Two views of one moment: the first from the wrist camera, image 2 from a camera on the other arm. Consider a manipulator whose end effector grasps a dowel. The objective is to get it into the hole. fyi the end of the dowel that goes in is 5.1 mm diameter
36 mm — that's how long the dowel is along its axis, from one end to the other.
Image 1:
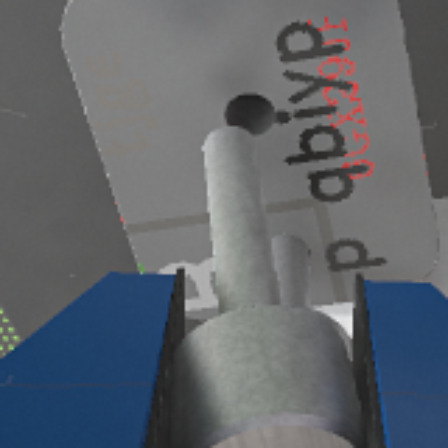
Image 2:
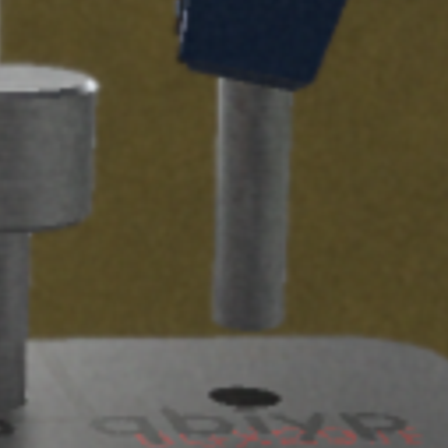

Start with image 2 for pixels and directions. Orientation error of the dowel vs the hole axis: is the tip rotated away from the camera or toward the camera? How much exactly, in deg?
away, 8 degrees
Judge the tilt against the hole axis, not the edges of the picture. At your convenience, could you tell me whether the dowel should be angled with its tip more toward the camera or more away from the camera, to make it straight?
Toward
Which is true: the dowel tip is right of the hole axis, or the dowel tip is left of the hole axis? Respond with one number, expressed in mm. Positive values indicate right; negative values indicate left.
0
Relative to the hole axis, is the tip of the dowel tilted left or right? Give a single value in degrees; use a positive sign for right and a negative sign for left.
1
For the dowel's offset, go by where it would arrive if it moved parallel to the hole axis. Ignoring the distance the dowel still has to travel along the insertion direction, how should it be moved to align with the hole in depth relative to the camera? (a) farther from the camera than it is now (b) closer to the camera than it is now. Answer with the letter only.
b
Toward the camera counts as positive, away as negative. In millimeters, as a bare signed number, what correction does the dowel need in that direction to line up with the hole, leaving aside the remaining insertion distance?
2
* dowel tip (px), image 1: (229,146)
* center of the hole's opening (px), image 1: (250,115)
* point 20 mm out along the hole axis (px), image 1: (242,249)
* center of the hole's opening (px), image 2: (244,397)
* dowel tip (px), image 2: (247,318)
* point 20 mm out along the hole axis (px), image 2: (260,128)
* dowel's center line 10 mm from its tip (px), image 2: (252,189)
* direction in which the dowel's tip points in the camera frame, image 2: [0.05, 0.93, 0.38]
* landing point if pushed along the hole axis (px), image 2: (243,389)
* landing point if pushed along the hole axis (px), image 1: (232,114)
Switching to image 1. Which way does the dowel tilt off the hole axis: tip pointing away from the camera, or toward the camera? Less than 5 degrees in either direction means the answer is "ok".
ok
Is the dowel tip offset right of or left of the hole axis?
left
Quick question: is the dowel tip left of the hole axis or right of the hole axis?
left
